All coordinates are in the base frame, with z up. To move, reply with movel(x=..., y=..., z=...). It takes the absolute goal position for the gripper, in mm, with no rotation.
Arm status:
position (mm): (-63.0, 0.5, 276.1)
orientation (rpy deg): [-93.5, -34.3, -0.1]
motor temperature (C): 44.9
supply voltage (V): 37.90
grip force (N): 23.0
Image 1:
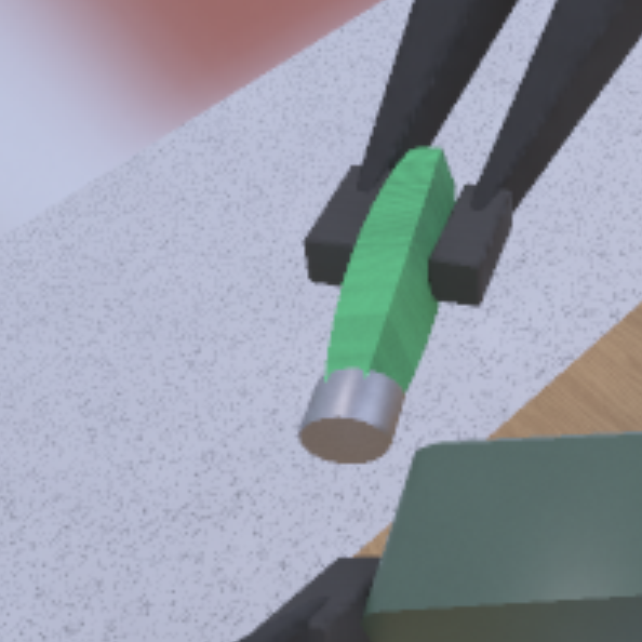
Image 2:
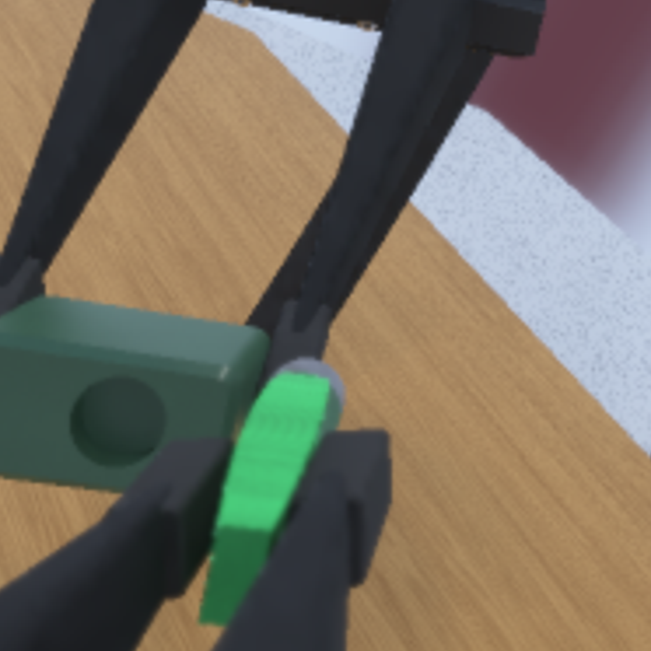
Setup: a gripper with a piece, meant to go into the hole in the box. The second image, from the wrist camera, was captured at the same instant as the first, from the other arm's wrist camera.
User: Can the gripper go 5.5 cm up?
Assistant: movel(x=-63.0, y=0.5, z=331.1)
